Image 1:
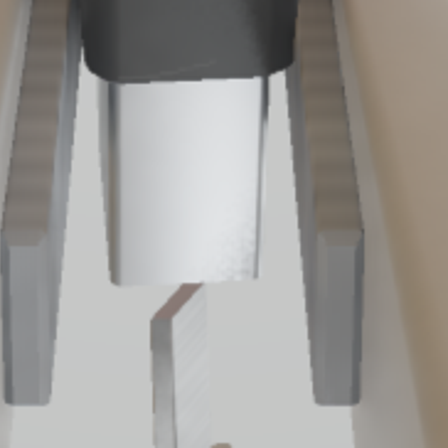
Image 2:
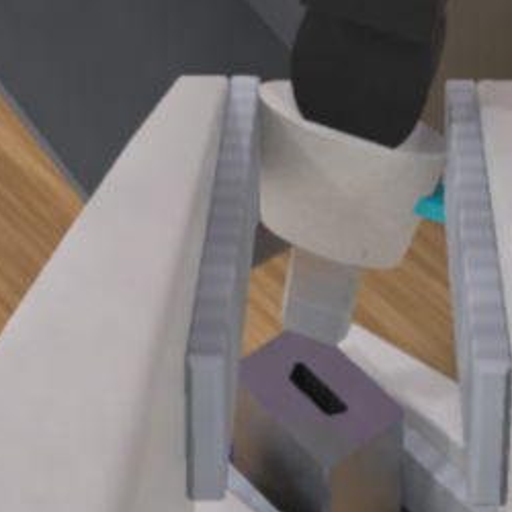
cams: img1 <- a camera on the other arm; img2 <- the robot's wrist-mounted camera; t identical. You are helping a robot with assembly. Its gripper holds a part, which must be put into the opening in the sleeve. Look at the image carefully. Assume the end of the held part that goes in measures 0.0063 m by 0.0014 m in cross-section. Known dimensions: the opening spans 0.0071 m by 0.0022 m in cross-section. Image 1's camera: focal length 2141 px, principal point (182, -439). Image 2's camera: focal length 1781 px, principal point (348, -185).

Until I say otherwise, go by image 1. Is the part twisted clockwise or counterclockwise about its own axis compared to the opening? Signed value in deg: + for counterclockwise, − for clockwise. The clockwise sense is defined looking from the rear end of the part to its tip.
+32

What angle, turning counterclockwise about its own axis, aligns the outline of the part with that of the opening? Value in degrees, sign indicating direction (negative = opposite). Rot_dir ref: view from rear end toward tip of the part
-32

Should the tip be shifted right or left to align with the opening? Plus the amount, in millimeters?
left, 0.3 mm

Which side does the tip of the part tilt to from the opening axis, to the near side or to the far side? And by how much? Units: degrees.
far side, 11°

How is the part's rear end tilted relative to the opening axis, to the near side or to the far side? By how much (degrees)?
near side, 11°

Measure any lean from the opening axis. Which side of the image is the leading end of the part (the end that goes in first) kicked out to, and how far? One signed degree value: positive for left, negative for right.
3°

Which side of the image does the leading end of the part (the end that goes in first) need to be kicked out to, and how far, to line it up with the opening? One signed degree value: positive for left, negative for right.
-3°
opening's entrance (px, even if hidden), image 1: (177, 202)
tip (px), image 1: (180, 297)
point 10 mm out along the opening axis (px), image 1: (175, 321)
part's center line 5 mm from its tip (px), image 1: (182, 365)
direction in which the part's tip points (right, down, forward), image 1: [-0.03, -0.97, -0.22]
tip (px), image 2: (311, 331)
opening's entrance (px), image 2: (315, 390)
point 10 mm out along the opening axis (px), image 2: (315, 316)
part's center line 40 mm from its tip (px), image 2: (368, 48)
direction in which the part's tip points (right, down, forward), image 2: [-0.12, 0.72, 0.68]
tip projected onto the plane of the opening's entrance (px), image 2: (312, 391)
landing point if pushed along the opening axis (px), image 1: (181, 200)
